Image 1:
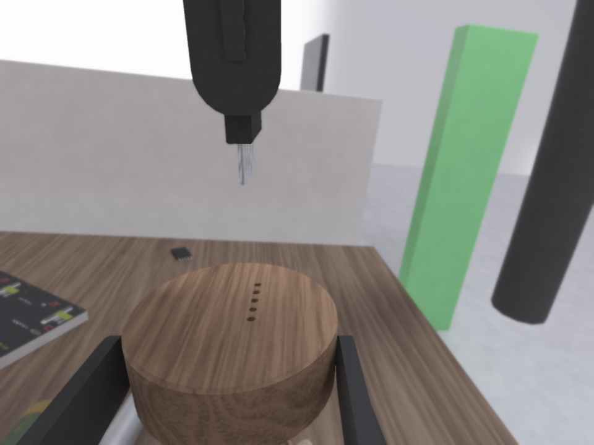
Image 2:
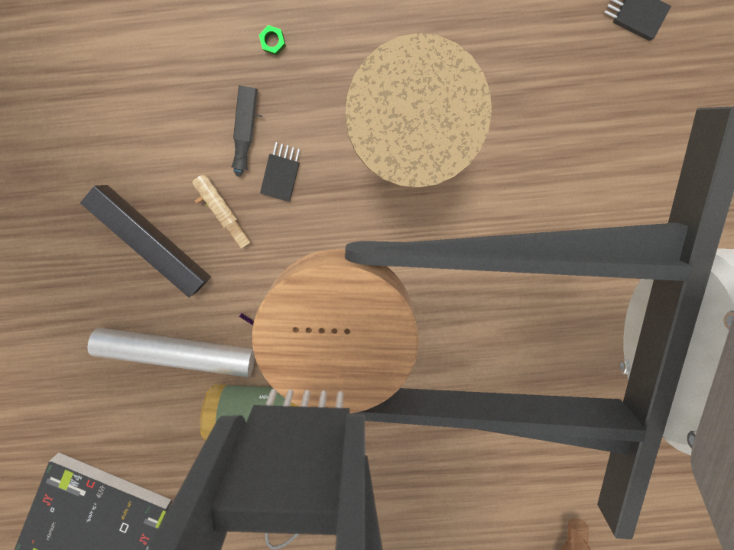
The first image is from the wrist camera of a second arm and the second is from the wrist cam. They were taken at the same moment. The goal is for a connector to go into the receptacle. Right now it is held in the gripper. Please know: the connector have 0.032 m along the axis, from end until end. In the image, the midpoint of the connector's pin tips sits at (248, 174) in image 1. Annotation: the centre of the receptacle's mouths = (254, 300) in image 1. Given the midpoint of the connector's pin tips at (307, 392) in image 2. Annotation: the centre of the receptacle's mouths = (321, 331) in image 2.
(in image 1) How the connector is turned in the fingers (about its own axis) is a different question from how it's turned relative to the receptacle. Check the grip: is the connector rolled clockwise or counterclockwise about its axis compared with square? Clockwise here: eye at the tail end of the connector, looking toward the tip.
Clockwise
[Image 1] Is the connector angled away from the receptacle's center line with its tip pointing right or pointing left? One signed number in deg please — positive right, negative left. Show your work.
Tip at (248, 174)
10 mm back along its center line: (245, 124)
If it were straight, that would be at (245, 124)
The difference has a component of 0.2 px left
At about 5.24 px/mm, that's 0.2 / 5.24 = 0.0 mm
Its tail end leans asin(0.0 / 10) = 0° that way
So: 0
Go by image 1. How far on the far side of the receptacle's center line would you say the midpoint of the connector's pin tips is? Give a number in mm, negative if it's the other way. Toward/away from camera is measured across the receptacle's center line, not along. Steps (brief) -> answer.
Image 1: tip at (248, 174), receptacle at (254, 300)
Image 2: tip at (307, 392), receptacle at (321, 331)
Let g be the gap along the axis, d the offset away from image 1's camera, and s the offset to the right in image 1
s ≈ 0.0 mm
In image 1 it looks 24.9 mm out along the axis: 0.84 g + 0.55 d = 24.9
In image 2 it looks -0.1 mm across the axis (right is positive): -0.95 d - 0.33 s = -0.1
Solving: g = 29.6 mm, d = 0.1 mm
So: +0.1
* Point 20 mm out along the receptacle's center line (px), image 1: (250, 219)
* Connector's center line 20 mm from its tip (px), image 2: (291, 460)
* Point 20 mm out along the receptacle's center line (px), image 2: (312, 369)
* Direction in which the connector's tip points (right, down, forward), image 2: [0.01, -0.32, 0.95]
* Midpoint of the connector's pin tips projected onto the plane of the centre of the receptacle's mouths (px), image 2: (321, 331)
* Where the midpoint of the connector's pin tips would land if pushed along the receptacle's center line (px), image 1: (254, 299)
